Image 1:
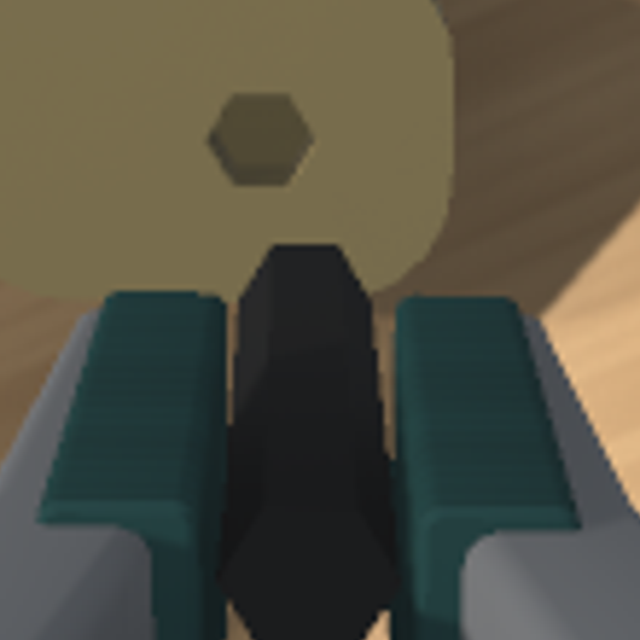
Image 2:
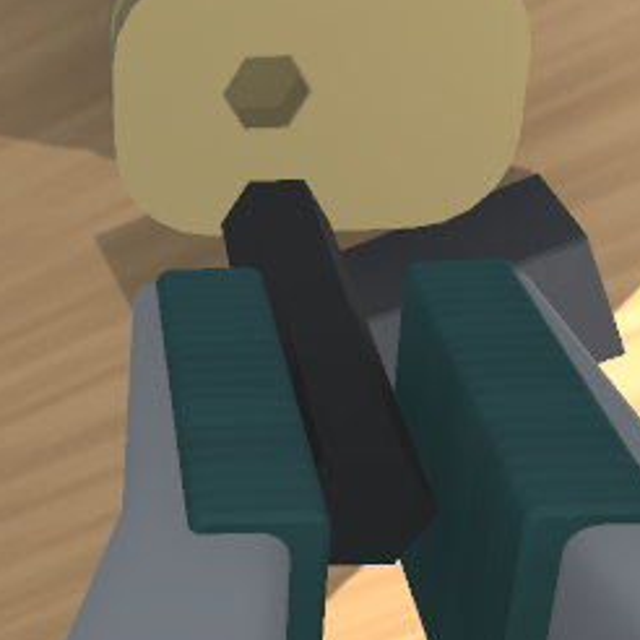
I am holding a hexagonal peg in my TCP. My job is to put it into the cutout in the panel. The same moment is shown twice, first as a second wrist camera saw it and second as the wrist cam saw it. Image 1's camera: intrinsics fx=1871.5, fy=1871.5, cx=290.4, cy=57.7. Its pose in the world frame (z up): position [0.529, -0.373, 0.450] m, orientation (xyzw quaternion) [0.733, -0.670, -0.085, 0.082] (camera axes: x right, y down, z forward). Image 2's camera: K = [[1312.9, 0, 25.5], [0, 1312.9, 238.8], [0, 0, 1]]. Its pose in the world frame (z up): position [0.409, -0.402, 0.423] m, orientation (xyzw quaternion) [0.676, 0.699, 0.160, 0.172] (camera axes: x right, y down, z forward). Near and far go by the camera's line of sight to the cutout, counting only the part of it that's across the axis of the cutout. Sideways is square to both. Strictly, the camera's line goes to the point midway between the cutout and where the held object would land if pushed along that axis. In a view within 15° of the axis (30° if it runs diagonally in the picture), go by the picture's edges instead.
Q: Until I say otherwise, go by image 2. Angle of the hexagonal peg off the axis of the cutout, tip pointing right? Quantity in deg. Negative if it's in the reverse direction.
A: +1

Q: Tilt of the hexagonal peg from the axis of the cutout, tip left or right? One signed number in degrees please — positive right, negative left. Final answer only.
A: +1

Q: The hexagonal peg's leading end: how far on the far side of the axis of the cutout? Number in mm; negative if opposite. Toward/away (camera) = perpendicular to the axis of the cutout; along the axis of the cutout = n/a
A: -3
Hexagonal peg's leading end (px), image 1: (304,299)
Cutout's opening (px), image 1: (261,141)
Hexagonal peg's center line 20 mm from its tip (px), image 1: (306,394)
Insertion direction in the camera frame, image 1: [0.01, -0.23, 0.97]
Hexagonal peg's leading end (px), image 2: (274,222)
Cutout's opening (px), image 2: (266,93)
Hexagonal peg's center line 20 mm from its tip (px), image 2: (302,318)
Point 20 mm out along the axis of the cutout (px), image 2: (289,152)
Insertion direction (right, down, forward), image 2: [0.02, -0.46, 0.89]
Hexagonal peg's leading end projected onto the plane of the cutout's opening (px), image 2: (229,82)
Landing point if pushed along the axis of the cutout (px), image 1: (307,158)

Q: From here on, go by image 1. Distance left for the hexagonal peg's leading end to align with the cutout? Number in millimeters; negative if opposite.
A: +5

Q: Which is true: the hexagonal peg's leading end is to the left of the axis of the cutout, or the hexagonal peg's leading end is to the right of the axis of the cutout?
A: Right
